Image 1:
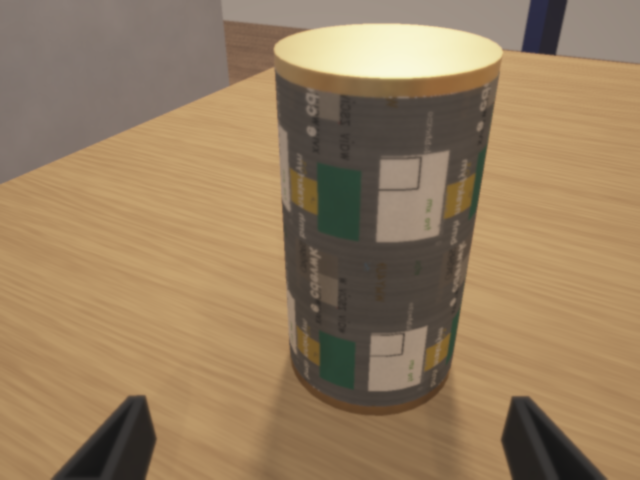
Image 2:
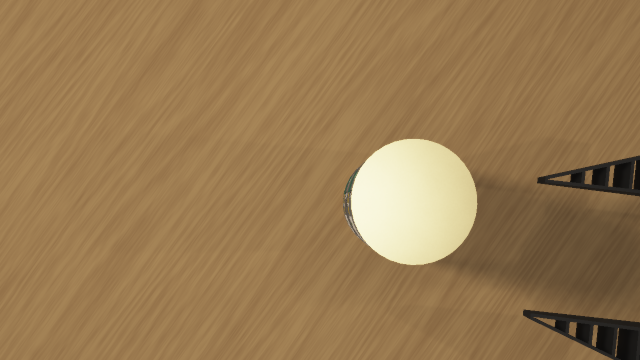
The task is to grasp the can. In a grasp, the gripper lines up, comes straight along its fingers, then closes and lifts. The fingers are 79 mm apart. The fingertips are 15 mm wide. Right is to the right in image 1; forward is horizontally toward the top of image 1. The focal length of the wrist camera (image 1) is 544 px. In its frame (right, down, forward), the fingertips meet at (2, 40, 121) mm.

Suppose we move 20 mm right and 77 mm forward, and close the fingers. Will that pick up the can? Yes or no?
Yes

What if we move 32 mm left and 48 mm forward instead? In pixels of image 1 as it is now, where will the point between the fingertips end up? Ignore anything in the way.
(218, 288)

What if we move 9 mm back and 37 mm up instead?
(328, 317)

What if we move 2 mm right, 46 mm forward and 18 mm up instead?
(333, 240)

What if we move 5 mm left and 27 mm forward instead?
(306, 336)

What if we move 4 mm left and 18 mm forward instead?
(311, 359)
